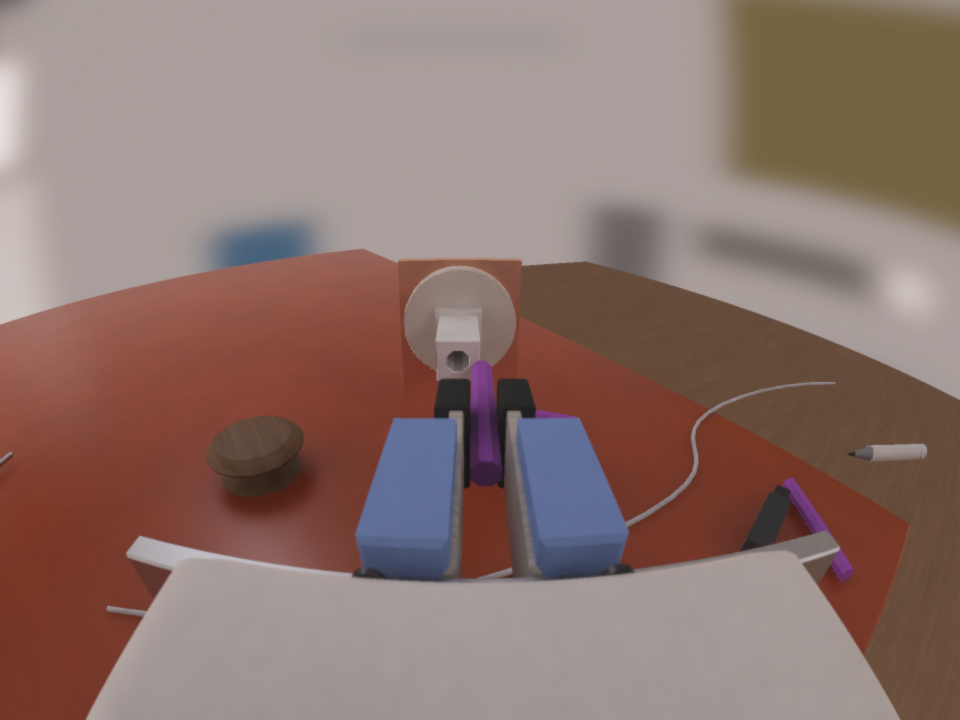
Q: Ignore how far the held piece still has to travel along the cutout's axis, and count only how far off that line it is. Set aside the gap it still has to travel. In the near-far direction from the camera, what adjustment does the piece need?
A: Move it nearer the camera.
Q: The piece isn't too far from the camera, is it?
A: Yes, it is.
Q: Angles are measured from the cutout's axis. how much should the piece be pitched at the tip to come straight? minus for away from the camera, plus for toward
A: +2°
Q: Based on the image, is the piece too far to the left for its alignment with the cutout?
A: No
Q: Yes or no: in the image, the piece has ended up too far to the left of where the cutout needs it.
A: No
